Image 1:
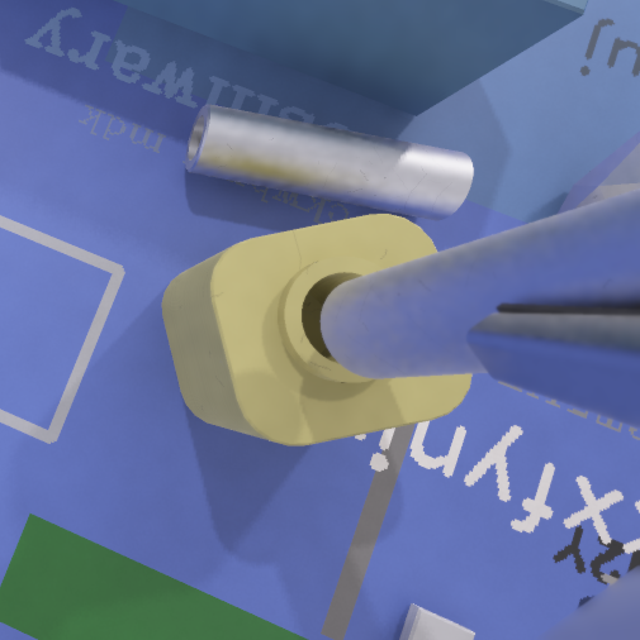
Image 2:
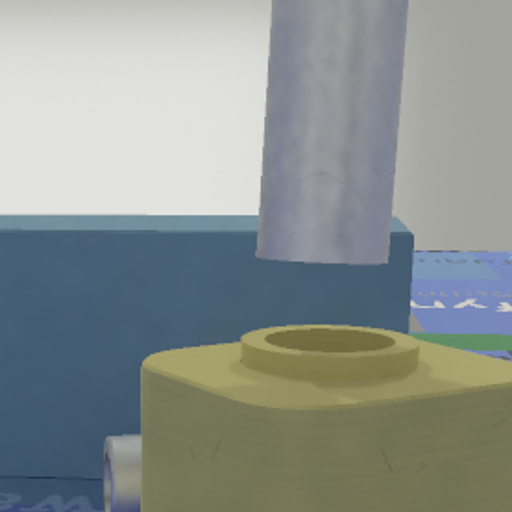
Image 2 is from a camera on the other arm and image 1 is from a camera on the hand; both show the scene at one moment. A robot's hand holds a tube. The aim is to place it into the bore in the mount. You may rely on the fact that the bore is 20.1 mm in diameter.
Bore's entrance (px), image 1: (349, 318)
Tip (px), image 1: (370, 327)
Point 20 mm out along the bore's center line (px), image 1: (410, 310)
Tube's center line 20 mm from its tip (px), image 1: (450, 312)
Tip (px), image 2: (321, 259)
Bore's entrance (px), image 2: (329, 340)
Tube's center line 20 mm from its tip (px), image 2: (331, 122)
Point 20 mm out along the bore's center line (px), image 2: (334, 209)
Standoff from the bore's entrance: 12.9 mm
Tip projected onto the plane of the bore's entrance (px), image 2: (318, 344)
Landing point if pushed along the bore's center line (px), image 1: (334, 331)
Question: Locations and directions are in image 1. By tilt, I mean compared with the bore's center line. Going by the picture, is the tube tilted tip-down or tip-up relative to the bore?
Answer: tip-down
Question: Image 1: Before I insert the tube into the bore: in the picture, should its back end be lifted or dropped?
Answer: Dropped
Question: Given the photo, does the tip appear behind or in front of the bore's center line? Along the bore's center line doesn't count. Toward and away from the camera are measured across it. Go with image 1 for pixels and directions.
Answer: In front
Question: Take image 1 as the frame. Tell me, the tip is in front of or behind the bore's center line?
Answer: In front
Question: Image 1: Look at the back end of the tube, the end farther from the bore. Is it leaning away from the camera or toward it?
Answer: Away
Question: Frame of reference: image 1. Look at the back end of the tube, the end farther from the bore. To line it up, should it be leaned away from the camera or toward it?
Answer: Toward it
